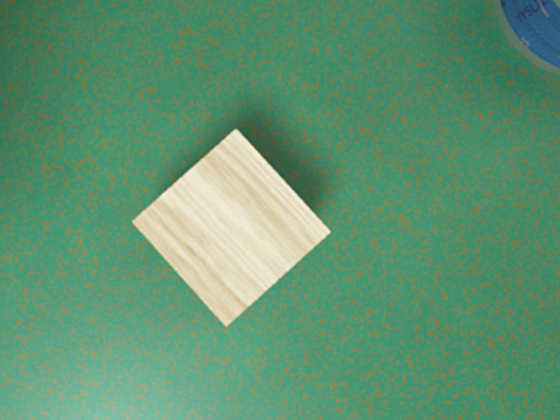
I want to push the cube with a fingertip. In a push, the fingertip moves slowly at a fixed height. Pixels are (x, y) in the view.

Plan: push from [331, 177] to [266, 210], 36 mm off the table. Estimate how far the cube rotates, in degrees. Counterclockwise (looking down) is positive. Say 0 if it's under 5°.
0
